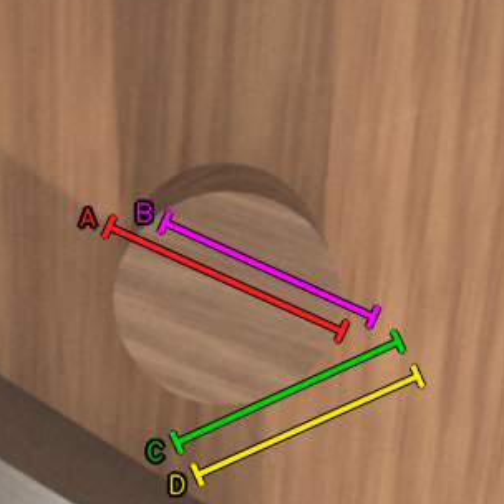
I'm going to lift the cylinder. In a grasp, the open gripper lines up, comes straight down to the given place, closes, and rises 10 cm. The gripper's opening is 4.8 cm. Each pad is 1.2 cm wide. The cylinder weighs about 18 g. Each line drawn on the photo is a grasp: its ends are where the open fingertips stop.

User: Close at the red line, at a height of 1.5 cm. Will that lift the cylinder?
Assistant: Yes.
